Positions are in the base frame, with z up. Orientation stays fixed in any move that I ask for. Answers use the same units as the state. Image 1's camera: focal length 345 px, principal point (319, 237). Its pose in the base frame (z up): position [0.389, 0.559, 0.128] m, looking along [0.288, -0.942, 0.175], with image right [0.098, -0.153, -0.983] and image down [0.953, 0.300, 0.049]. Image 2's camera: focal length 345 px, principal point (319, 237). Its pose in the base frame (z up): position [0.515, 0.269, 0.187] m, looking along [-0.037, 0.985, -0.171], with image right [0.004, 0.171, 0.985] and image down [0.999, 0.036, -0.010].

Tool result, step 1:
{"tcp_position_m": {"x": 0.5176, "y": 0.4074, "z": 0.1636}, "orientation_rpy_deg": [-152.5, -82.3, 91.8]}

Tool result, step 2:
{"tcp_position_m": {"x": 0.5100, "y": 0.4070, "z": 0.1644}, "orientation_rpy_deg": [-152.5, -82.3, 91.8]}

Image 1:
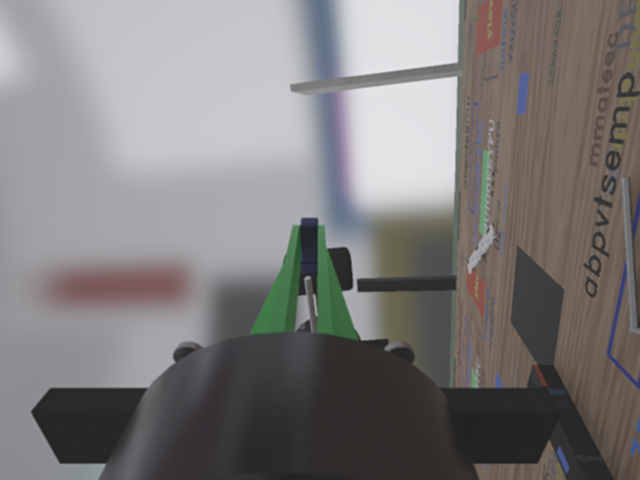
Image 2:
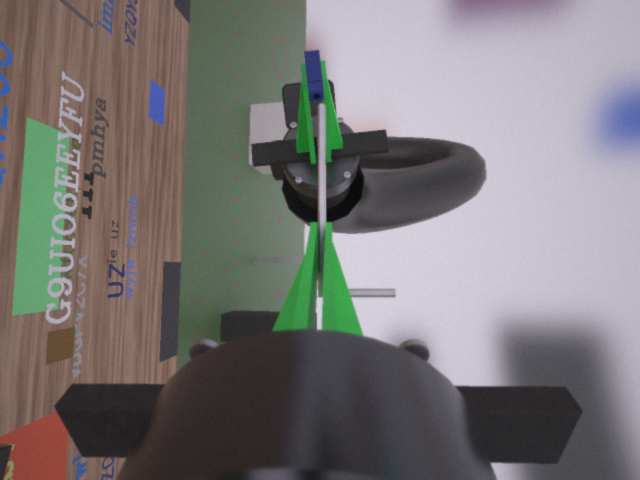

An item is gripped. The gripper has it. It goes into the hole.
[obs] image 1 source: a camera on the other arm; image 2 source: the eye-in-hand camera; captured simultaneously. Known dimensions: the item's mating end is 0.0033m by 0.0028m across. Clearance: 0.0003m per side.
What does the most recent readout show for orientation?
[-152.5, -82.3, 91.8]
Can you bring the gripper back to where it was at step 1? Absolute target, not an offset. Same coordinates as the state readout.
{"x": 0.5176, "y": 0.4074, "z": 0.1636}
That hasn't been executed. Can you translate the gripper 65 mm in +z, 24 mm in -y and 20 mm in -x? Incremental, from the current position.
{"x": -0.0200, "y": -0.0240, "z": 0.0650}
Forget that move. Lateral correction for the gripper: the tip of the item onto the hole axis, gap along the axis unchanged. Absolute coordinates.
{"x": 0.5122, "y": 0.4149, "z": 0.1618}
